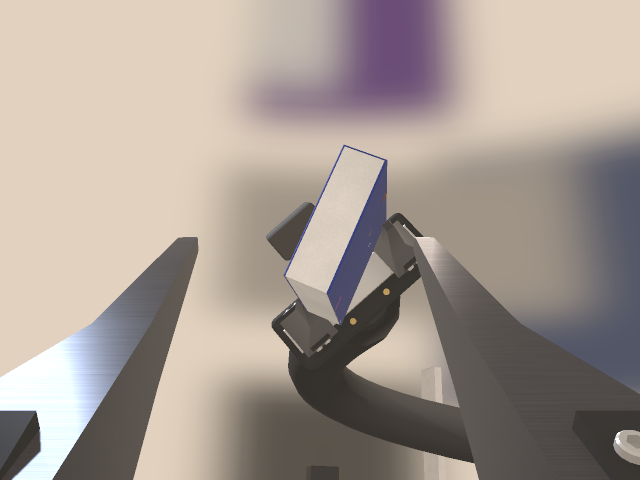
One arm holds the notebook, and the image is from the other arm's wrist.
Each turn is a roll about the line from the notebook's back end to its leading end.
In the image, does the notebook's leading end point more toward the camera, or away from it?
toward
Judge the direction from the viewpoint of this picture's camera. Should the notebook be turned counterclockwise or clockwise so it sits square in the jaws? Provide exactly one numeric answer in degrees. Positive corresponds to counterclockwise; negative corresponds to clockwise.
-26
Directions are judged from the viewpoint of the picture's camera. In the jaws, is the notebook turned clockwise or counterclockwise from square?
counterclockwise
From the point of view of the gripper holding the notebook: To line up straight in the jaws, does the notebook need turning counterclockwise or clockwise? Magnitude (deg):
26 deg counterclockwise
